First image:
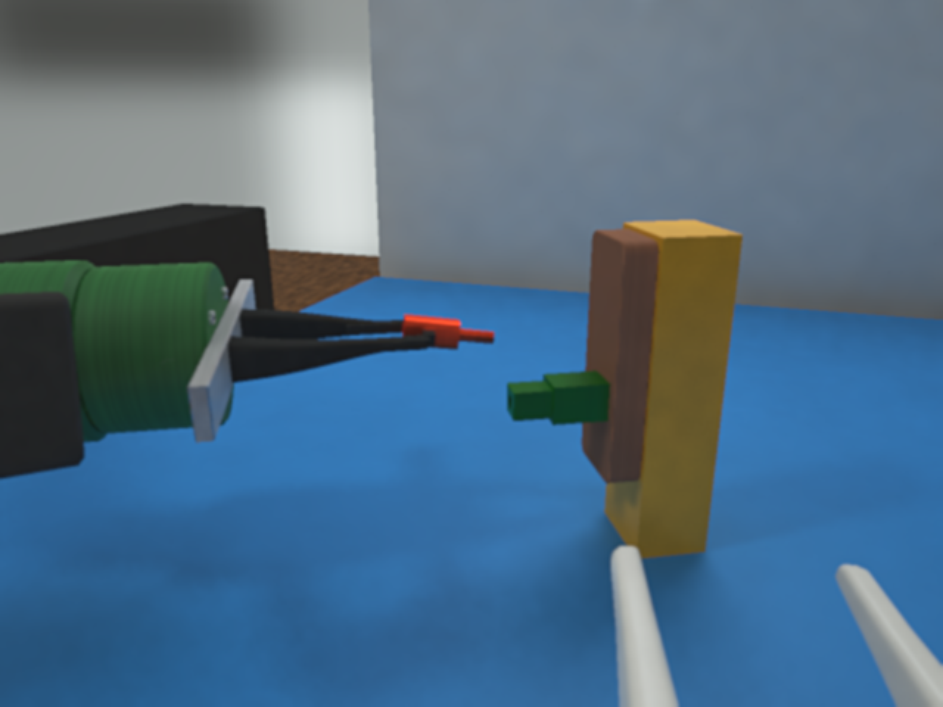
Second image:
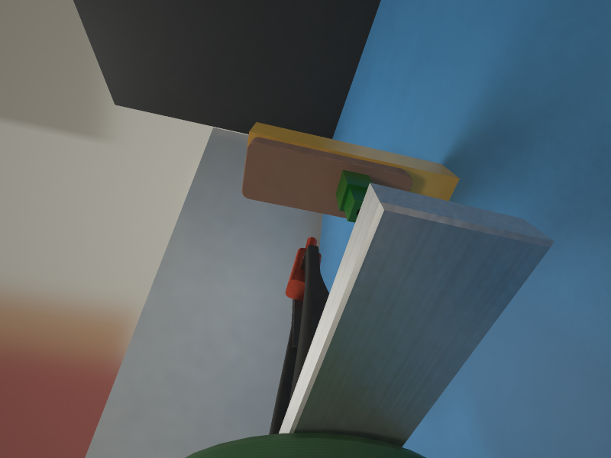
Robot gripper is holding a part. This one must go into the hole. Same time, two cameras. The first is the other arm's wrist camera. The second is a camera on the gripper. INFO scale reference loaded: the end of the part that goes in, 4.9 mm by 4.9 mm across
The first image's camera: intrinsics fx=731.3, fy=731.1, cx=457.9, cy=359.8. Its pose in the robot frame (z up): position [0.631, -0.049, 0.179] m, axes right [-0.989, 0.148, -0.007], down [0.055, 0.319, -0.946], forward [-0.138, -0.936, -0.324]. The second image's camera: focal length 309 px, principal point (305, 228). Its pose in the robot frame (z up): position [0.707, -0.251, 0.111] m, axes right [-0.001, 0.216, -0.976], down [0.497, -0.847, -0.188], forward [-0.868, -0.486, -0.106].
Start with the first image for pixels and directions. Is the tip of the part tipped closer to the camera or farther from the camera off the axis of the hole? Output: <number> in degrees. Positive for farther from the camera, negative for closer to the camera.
-1

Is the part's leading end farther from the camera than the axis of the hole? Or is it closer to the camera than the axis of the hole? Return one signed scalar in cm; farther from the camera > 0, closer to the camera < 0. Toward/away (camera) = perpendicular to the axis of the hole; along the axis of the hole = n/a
1.1

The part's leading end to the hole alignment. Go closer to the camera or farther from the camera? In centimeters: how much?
1.1 cm closer

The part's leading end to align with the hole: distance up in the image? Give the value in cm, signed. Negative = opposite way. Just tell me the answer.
-2.6

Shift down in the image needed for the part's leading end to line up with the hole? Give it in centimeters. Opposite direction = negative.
2.6
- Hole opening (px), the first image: (509, 401)
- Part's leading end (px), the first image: (493, 337)
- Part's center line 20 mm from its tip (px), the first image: (445, 333)
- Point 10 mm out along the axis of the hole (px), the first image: (485, 403)
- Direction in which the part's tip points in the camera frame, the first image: [0.99, 0.08, 0.13]
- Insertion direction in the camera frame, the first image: [0.99, -0.06, 0.15]
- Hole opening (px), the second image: (362, 213)
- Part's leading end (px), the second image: (312, 241)
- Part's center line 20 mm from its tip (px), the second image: (306, 265)
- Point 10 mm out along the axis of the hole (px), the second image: (365, 222)
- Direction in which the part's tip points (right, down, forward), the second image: [0.14, -0.51, 0.85]
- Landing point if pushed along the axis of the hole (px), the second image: (311, 238)
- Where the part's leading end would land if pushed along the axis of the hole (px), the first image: (500, 337)
